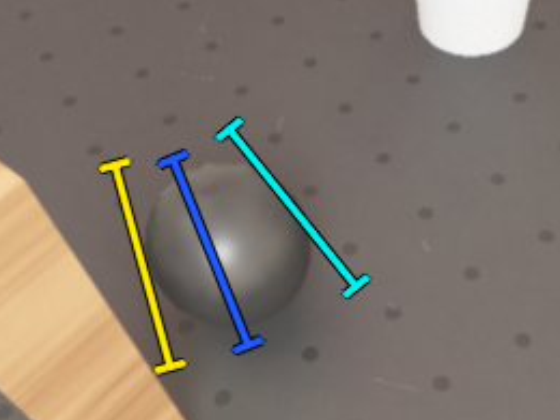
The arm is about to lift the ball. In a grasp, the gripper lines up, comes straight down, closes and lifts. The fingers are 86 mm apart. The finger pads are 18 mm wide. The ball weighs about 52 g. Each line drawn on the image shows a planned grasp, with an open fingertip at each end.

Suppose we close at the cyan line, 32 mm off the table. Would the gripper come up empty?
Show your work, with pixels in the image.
Open fingertips: (229, 129) and (356, 286)
Way in: clear.
The fingers overlap it by 18 mm from their tips.
They meet a corner or a slope.
That's too steep for friction to hold.
Answer: Yes
